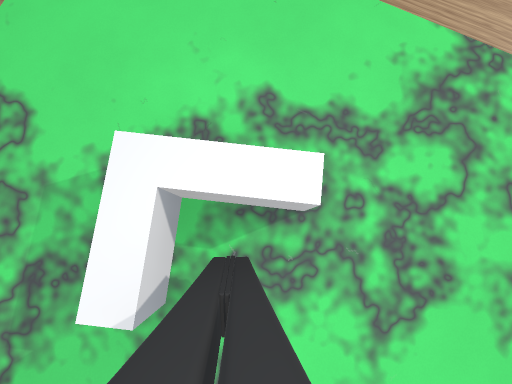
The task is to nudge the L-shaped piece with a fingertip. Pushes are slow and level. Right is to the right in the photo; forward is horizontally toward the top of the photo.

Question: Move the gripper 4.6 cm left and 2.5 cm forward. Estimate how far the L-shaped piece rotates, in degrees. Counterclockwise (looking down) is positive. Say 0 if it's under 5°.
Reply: -29

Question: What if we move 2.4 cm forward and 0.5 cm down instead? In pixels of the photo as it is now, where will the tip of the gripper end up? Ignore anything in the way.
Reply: [233, 218]

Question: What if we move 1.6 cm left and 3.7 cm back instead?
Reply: [189, 370]

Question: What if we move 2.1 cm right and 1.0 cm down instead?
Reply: [278, 270]
